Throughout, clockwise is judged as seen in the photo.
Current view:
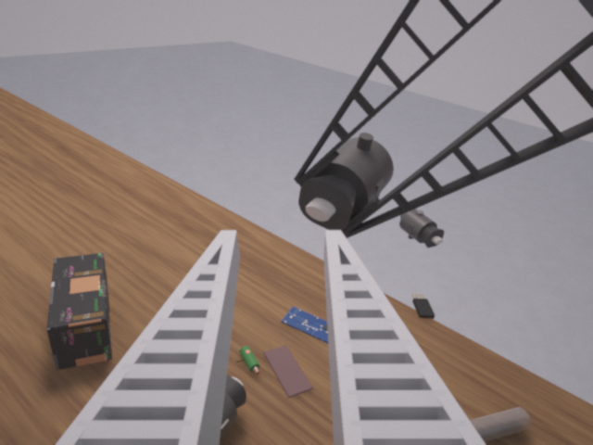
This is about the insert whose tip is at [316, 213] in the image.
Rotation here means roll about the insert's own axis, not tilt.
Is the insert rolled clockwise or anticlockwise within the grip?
Anticlockwise
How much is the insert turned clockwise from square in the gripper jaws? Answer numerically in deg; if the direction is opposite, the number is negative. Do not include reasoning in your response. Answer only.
-30
